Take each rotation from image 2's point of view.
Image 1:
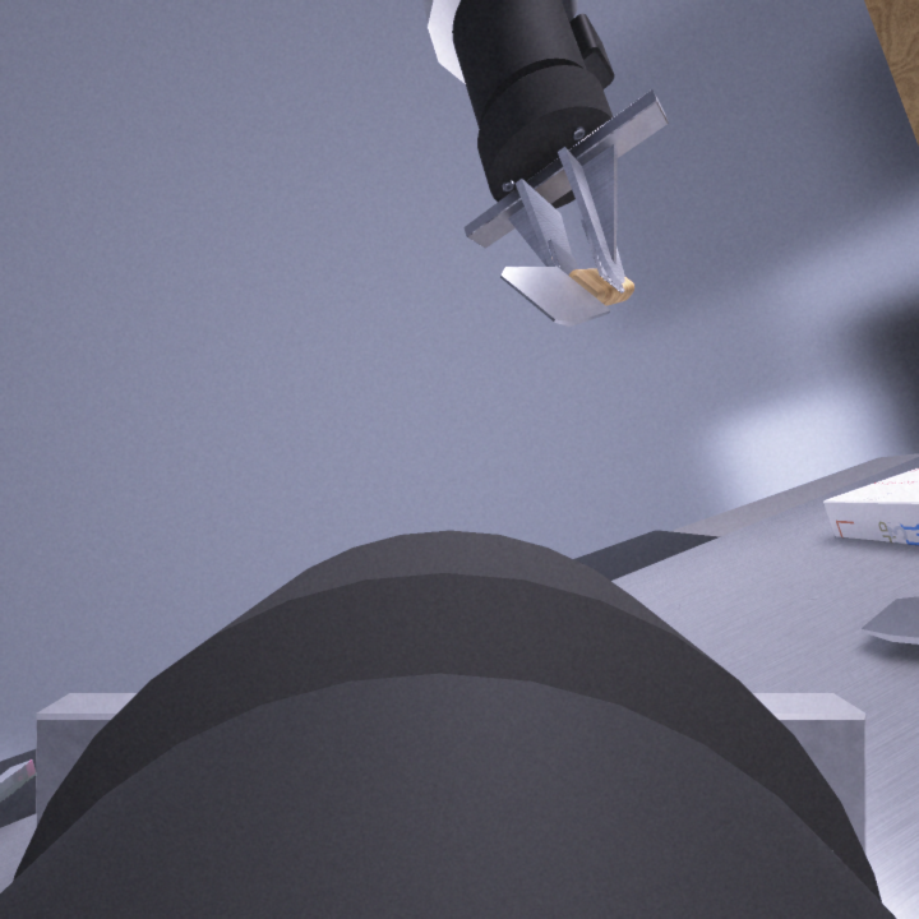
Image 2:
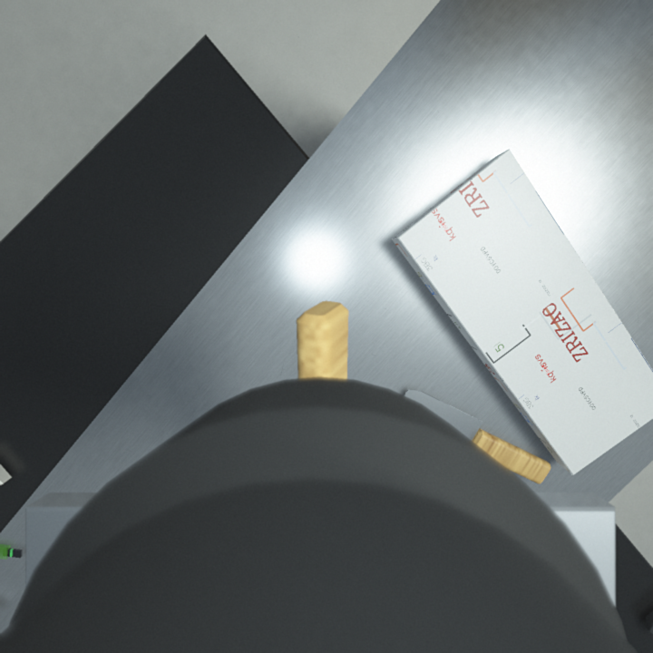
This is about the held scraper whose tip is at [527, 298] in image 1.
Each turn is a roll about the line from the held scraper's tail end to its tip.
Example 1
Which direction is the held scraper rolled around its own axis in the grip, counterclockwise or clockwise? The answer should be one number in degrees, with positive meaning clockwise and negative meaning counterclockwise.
26
